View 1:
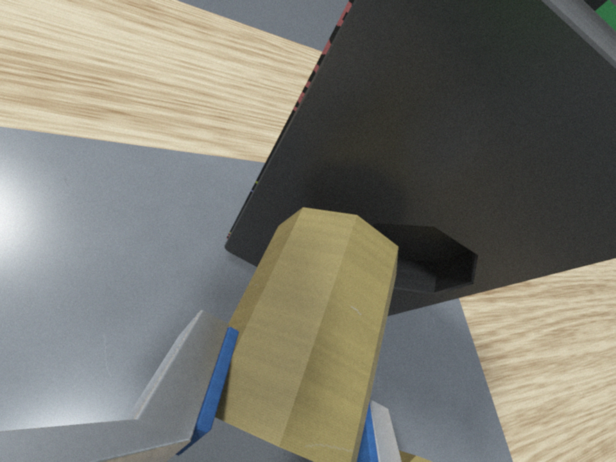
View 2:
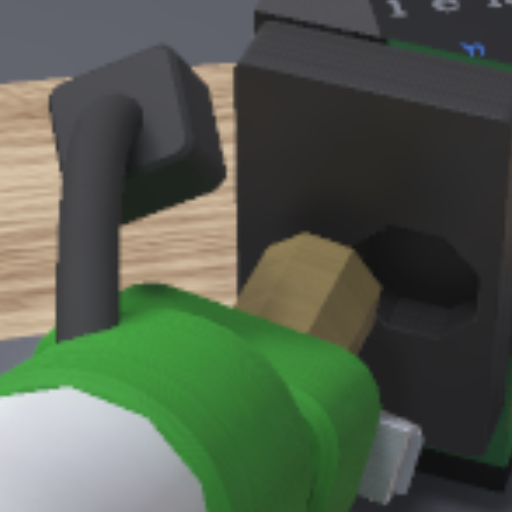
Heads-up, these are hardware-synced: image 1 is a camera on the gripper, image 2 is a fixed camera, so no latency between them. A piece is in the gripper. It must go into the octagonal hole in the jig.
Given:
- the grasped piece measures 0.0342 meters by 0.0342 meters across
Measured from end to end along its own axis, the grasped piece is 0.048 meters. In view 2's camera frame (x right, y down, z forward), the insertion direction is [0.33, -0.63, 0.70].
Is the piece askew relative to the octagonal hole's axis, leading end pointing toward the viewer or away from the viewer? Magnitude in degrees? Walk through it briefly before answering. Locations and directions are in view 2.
If it were straight, the piece would be seen about 45° from end-on
It's seen about 45° from end-on
Its rear end leans 45 - 45 = 0°
Answer: 0°
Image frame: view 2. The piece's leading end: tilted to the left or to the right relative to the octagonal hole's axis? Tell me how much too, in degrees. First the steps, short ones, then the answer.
Leading end at [321, 285]
20 mm back along its center line: [296, 330]
If it were straight, that would be at [297, 330]
The difference has a component of 0.6 px to the left
At about 3.62 px/mm, that's 0.6 / 3.62 = 0.2 mm
Its rear end leans asin(0.2 / 20) = 1° that way, so its leading end points to the right
Answer: right, 1°
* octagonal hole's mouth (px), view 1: [408, 262]
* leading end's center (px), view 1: [336, 250]
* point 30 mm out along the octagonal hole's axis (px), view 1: [391, 355]
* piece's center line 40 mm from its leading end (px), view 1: [284, 396]
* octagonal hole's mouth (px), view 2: [414, 283]
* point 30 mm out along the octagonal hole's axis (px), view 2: [380, 351]
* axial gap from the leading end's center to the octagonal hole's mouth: 9.6 mm
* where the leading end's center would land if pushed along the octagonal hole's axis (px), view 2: [332, 264]
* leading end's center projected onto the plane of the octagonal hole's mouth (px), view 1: [345, 225]
